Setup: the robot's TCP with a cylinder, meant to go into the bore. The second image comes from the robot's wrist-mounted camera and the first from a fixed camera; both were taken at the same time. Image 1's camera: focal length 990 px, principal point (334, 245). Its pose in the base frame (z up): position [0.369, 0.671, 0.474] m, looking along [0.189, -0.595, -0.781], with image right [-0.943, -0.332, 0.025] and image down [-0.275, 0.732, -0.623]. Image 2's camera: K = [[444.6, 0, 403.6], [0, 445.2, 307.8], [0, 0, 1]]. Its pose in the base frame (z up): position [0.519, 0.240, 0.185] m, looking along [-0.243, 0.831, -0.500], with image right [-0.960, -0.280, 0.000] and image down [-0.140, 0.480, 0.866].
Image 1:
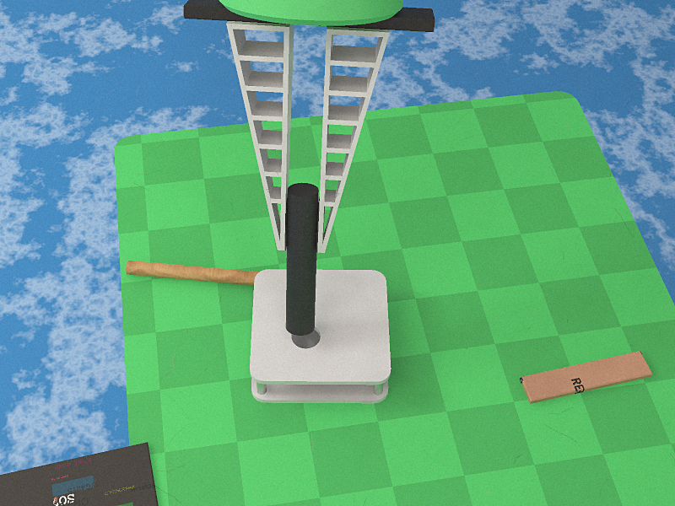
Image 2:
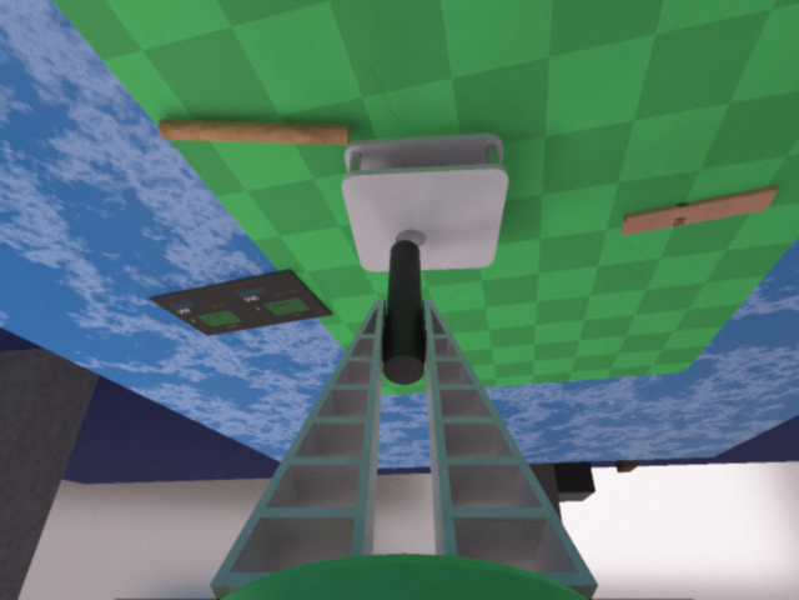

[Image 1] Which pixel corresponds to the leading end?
(300, 327)

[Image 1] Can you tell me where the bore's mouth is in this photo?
(305, 336)

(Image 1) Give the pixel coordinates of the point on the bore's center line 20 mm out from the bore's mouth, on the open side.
(306, 314)

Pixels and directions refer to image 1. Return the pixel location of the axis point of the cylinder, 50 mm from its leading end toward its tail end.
(302, 242)

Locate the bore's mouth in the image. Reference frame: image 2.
(410, 239)

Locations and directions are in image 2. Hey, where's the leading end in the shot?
(405, 253)

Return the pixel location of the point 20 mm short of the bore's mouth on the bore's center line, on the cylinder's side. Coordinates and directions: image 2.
(411, 272)

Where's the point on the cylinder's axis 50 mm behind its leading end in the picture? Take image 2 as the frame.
(404, 318)

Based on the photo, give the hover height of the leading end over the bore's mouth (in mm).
8.4 mm

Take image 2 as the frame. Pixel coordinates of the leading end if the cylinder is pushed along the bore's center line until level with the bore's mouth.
(405, 239)

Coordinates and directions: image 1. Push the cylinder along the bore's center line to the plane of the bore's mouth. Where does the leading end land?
(300, 336)

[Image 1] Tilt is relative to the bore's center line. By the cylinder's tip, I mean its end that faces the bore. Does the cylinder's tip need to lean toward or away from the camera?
It needs to lean away from the camera.

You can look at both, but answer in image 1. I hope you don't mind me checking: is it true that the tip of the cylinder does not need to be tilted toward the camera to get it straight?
Yes

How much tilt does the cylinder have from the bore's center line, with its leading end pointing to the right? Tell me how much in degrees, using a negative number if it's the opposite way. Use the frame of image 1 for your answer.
-1.1

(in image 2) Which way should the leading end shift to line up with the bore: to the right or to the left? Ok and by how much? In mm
Right, 3.0 mm

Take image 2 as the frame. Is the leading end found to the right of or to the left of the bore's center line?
Left
